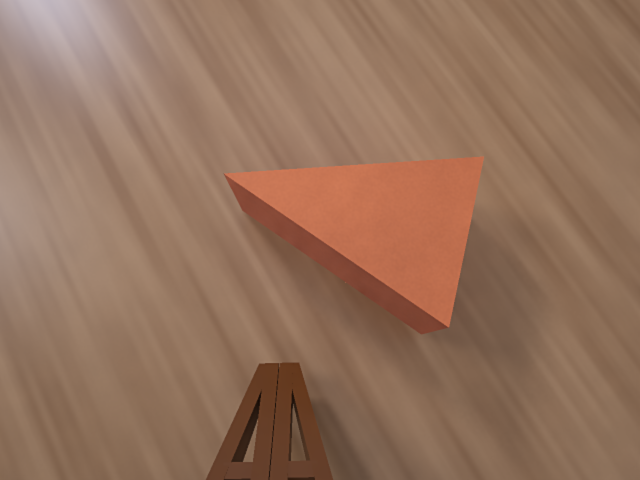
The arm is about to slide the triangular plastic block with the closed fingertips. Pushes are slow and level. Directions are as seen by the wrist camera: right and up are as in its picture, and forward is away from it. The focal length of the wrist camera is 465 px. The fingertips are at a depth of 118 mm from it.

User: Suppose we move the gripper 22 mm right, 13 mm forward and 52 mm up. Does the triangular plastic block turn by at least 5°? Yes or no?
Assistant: Yes

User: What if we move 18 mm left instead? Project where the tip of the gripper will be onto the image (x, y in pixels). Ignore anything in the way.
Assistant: [210, 368]
